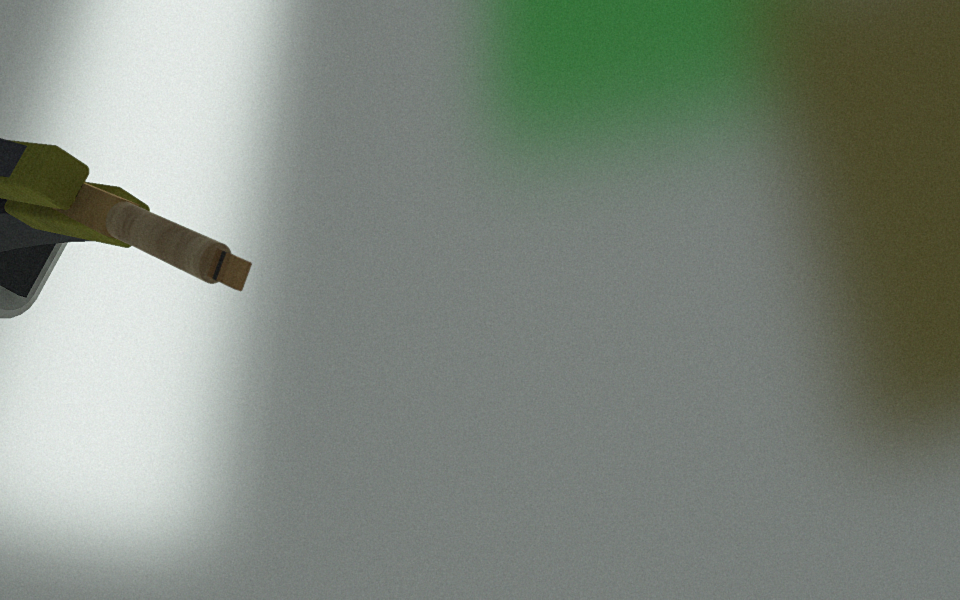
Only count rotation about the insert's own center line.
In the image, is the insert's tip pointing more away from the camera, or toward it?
toward
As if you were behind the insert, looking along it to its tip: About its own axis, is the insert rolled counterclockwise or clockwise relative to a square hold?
clockwise
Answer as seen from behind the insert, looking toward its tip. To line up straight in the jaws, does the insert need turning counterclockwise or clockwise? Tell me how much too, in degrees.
13 degrees counterclockwise
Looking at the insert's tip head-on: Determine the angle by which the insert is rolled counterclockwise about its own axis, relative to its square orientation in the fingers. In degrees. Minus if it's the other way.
13
